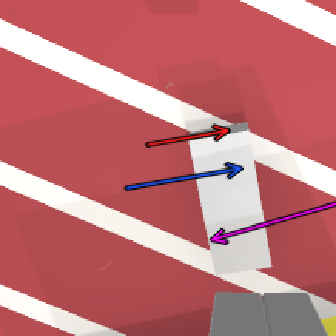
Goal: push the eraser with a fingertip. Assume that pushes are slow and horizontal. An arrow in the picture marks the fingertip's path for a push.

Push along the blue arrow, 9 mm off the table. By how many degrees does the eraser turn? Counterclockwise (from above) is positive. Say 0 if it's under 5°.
-43
